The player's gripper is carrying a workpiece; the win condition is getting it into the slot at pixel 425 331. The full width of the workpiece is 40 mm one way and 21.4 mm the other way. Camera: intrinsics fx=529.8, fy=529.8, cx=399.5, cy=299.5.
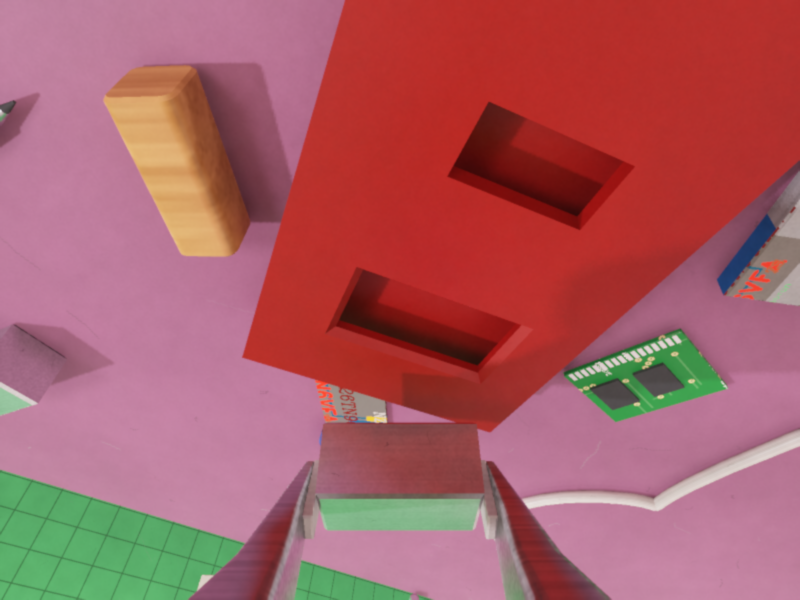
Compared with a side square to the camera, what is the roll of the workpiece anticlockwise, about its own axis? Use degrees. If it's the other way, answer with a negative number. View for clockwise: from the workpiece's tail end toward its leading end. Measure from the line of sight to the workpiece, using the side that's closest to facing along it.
0
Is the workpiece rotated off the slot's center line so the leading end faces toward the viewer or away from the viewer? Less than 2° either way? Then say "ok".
ok
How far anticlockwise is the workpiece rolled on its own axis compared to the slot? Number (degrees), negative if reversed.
+21
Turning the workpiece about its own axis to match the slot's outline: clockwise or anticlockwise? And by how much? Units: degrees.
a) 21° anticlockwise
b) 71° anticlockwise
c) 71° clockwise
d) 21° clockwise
d
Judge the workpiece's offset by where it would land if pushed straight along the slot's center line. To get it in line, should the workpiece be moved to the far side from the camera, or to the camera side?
To the camera side, 29.2 mm.
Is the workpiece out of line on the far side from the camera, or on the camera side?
On the far side from the camera, 29.2 mm.
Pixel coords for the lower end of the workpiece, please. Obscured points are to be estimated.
[400, 441]
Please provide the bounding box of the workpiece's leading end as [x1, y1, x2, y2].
[327, 422, 472, 457]
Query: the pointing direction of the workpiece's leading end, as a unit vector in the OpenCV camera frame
[0.00, -0.72, 0.69]
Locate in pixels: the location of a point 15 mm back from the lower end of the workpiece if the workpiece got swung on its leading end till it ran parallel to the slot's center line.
[393, 494]
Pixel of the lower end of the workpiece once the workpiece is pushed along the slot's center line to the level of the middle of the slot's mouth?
[405, 392]
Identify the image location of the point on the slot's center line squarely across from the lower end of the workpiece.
[420, 383]
